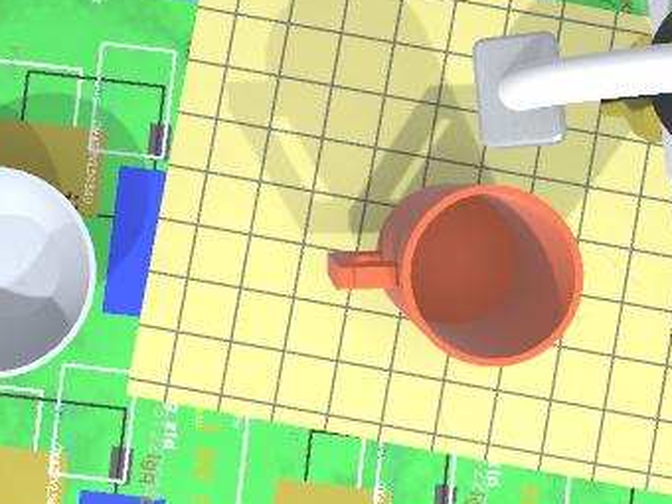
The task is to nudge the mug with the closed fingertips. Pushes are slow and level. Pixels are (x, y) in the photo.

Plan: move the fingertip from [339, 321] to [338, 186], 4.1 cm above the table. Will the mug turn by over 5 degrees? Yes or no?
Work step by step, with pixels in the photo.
In the photo, it goes mostly up.
The center of mass is at [453, 264].
The push's line passes left of the center of mass.
Pushing up, left of the center of mass, turns it clockwise.
Answer: Yes
